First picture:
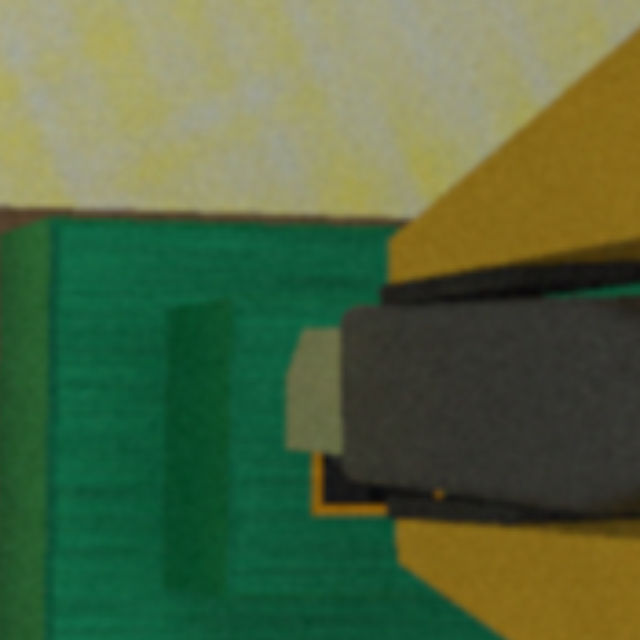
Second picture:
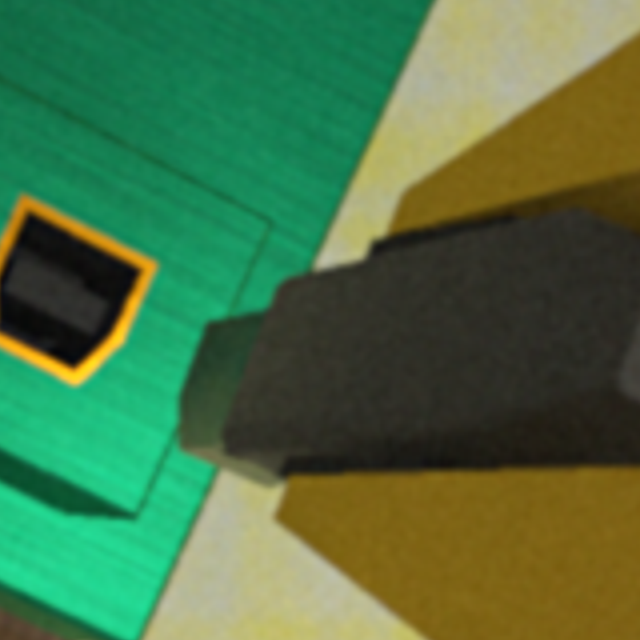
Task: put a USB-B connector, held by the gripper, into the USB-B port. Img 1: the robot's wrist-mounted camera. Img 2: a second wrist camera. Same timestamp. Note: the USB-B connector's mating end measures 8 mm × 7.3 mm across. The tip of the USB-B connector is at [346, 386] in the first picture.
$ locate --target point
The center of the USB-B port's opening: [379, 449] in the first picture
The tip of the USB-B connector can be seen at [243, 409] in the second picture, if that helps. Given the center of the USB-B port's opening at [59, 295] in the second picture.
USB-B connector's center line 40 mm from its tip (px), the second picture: [612, 361]
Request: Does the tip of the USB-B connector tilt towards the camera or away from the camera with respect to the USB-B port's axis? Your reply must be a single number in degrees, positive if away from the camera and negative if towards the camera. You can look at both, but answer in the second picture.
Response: -2
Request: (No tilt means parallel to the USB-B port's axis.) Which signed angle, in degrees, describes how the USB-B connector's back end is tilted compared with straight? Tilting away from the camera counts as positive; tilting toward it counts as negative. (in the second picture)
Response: +2°
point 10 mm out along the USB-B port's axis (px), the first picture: [439, 449]
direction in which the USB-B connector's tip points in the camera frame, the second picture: [-0.22, -0.05, 0.97]
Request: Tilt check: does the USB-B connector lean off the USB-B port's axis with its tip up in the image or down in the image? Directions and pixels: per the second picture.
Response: down
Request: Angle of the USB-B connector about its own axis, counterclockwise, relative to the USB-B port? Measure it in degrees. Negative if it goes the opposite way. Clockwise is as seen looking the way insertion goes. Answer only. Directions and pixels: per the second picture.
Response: 3
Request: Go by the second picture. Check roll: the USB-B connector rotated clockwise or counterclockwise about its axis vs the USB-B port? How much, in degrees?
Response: counterclockwise, 3 deg
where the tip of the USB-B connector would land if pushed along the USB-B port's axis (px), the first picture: [261, 392]
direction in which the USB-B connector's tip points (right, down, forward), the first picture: [-0.19, -0.13, 0.97]
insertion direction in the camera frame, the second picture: [-0.20, -0.08, 0.98]
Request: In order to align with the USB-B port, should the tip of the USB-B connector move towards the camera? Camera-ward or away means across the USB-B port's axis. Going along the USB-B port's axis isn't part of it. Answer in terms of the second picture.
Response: yes
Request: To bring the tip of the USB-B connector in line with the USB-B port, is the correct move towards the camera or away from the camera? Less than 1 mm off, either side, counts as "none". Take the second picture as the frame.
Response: towards
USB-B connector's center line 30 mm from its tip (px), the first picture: [568, 397]
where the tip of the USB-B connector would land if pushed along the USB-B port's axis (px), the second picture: [153, 412]
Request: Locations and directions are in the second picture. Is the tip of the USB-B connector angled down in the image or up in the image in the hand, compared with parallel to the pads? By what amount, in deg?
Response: down, 2 deg
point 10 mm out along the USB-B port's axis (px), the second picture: [111, 285]
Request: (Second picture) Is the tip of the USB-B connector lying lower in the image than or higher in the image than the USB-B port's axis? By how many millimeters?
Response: lower, 7.8 mm
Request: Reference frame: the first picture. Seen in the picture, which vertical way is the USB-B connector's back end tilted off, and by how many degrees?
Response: Down, 2°
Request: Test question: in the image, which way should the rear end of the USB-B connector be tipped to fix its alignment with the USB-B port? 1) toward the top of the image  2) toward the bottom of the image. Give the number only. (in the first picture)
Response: 1
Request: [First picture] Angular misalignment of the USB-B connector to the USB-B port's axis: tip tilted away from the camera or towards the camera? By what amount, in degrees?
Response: 0 deg
